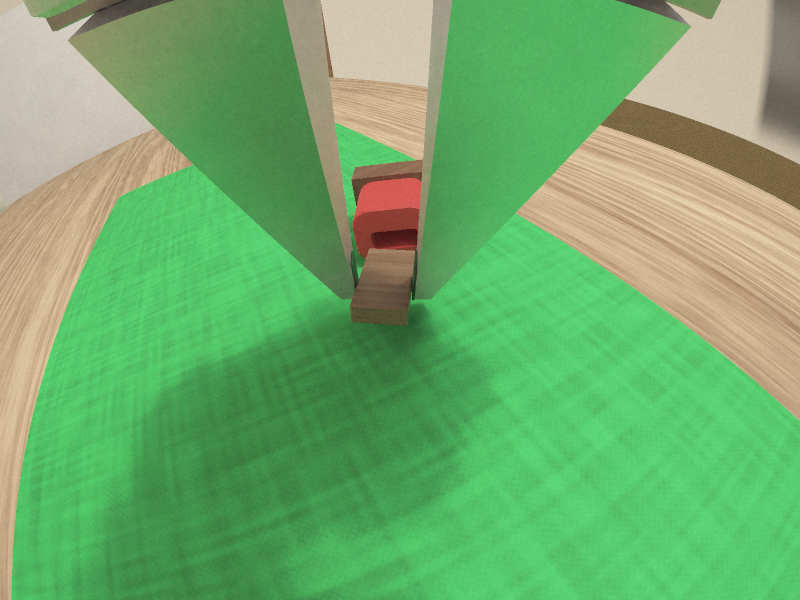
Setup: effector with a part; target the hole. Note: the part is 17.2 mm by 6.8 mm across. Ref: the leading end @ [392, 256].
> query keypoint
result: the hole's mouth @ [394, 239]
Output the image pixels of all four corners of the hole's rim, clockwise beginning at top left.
[369, 232], [417, 228], [419, 246], [373, 250]
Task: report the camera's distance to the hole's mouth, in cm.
15.7 cm
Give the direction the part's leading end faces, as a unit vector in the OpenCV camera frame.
[0.10, -0.58, 0.81]
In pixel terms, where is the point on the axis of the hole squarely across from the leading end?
[394, 256]
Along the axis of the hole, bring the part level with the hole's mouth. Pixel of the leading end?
[393, 239]
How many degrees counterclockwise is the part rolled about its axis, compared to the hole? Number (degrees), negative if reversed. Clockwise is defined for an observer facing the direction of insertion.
-7
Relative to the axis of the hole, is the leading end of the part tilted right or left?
Right
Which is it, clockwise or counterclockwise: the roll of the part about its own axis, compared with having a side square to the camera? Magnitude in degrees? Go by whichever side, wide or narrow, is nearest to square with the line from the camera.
11 deg counterclockwise
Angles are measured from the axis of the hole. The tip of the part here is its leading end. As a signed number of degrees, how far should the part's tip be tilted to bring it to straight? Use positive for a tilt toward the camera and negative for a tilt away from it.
+4°
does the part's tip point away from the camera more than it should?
yes
